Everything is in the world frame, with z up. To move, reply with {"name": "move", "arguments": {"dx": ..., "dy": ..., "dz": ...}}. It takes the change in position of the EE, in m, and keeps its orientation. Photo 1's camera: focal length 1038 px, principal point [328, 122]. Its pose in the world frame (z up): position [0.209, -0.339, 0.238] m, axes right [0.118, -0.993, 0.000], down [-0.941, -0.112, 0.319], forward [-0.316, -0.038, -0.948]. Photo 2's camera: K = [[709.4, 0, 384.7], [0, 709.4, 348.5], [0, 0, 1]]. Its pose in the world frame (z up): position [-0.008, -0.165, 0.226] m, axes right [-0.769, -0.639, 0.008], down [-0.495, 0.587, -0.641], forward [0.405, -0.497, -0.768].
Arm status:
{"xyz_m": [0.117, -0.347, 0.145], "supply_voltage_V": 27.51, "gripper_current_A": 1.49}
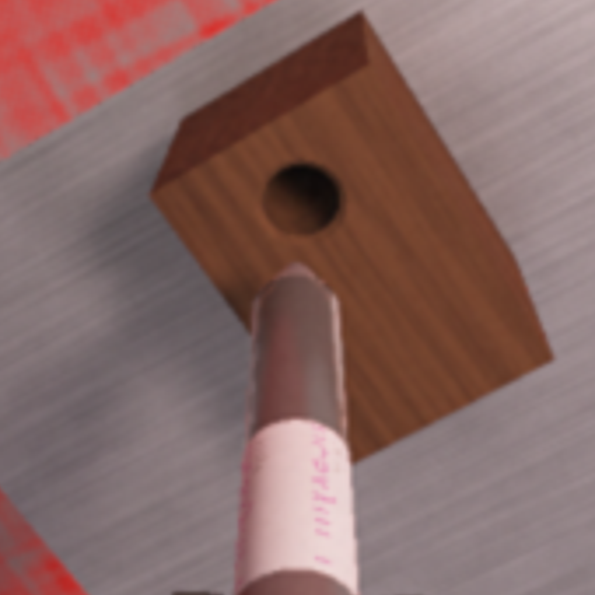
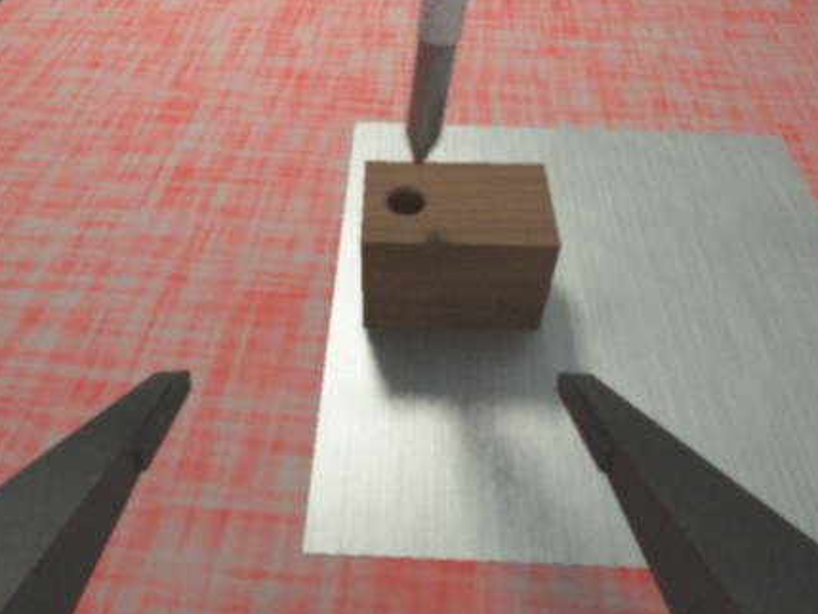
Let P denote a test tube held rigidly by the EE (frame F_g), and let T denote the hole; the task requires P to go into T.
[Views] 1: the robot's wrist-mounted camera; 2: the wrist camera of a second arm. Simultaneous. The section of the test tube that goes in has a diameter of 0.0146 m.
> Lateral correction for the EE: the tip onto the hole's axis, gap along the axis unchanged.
{"name": "move", "arguments": {"dx": 0.005, "dy": 0.000, "dz": 0.000}}

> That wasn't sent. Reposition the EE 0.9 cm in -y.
{"name": "move", "arguments": {"dx": 0.000, "dy": -0.009, "dz": 0.000}}
